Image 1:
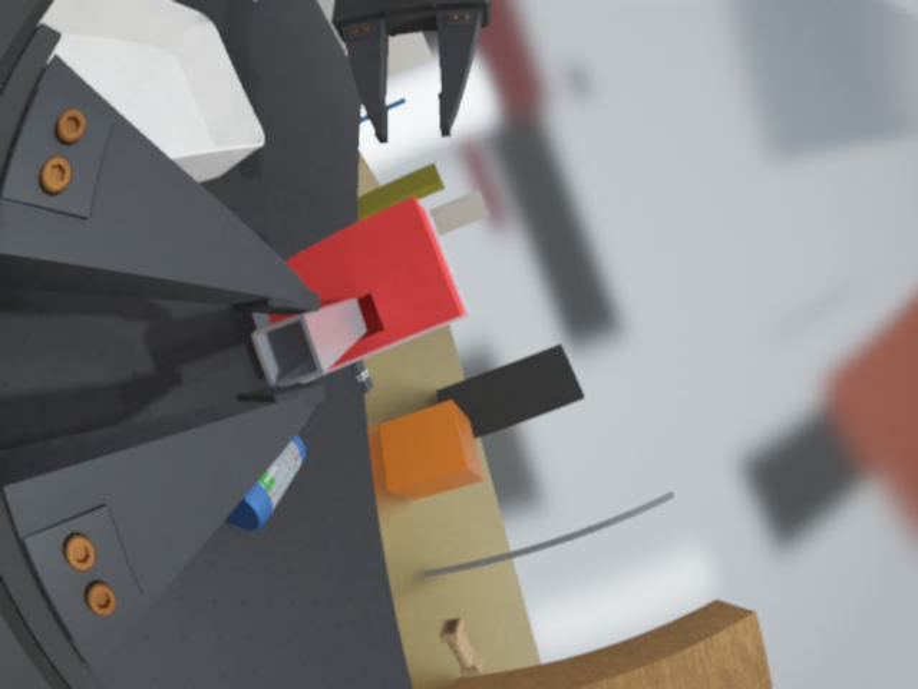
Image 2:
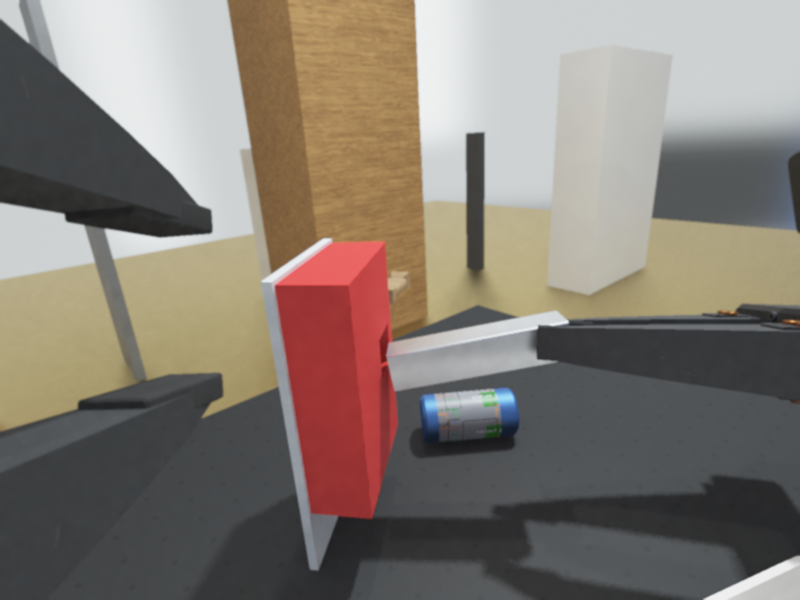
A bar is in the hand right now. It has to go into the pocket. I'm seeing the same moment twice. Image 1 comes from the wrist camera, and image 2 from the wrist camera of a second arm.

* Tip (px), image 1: [344, 320]
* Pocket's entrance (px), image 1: [360, 318]
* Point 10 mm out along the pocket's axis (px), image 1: [353, 319]
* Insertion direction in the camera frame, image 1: [0.10, -0.11, 0.99]
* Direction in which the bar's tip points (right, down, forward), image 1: [-0.10, -0.18, 0.98]
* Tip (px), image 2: [391, 367]
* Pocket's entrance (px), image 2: [385, 350]
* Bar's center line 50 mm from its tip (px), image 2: [489, 348]
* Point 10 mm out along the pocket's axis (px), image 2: [404, 351]
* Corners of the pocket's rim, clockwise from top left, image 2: [387, 322], [390, 360], [382, 380], [379, 340]
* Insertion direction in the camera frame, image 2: [-0.99, 0.00, 0.17]
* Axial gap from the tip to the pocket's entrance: 3.5 mm
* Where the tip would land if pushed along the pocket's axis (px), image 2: [385, 366]
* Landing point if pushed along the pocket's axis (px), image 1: [347, 320]
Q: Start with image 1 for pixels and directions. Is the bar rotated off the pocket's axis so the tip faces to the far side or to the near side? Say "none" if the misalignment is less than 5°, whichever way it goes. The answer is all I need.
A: Far side
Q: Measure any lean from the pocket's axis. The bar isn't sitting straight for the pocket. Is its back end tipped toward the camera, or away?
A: Toward
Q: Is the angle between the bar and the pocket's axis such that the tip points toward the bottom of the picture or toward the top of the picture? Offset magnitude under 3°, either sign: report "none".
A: Up
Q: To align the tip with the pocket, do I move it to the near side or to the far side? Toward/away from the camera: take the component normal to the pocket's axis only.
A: Near side
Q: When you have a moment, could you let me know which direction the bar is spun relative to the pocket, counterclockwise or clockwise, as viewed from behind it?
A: Clockwise
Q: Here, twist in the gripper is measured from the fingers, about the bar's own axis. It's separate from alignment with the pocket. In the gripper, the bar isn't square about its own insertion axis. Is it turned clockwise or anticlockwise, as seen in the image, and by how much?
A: anticlockwise, 14°
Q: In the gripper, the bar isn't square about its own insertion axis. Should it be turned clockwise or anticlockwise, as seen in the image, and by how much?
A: clockwise, 14°
